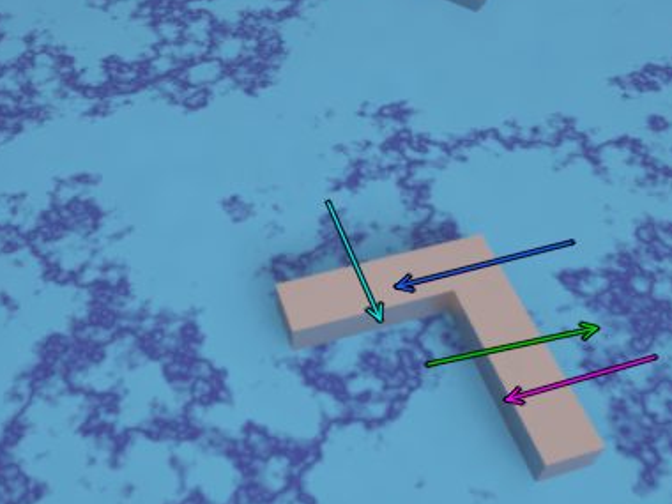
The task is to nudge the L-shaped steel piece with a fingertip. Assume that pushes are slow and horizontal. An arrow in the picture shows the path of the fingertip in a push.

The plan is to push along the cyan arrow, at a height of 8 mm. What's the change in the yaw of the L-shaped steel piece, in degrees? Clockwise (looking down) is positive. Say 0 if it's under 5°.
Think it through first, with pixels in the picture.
The push goes from (327, 202) to (380, 319).
In the picture, it goes mostly down.
The center of mass is at (446, 327).
The push's line passes left of the center of mass.
Pushing down, left of the center of mass, turns it counterclockwise.
Answer: -24
